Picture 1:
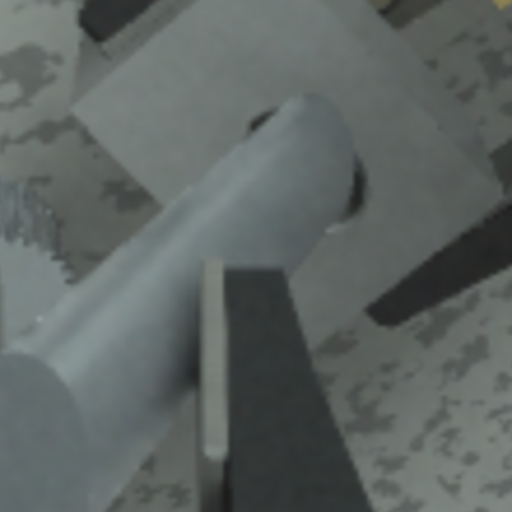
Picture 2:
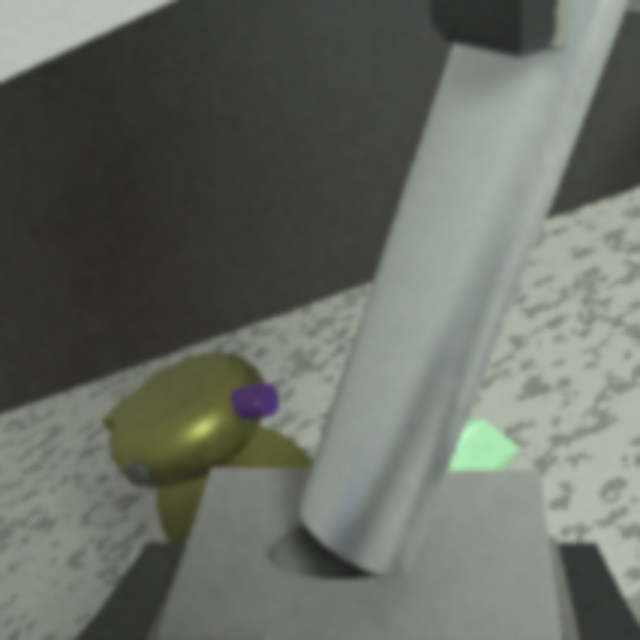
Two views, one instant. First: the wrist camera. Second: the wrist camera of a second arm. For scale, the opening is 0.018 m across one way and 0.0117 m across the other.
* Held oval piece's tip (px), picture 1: (310, 163)
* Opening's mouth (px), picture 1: (305, 170)
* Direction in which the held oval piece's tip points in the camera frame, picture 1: [0.32, -0.08, 0.94]
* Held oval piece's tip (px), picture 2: (354, 531)
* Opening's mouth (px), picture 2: (342, 545)
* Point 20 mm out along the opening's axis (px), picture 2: (336, 406)
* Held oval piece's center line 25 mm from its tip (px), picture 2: (420, 350)
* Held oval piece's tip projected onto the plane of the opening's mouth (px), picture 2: (355, 556)
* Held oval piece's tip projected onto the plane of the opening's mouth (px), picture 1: (308, 150)
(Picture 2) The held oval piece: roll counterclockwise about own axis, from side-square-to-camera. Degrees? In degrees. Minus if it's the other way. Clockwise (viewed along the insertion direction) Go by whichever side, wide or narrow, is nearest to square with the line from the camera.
-36
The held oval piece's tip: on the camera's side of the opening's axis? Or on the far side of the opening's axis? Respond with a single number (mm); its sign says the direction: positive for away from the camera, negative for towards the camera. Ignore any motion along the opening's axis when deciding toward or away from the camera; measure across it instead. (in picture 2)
-2.2
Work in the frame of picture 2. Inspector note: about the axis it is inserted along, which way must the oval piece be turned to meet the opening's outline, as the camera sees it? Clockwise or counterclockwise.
counterclockwise
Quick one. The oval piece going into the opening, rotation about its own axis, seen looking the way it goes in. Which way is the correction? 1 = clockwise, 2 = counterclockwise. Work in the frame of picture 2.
2
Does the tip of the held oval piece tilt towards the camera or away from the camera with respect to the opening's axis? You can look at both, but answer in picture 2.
Towards
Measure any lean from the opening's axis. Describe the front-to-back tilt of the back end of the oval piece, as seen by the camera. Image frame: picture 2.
Leaning away from the camera
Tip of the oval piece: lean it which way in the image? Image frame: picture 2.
Right
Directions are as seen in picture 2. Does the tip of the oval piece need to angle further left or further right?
Further right
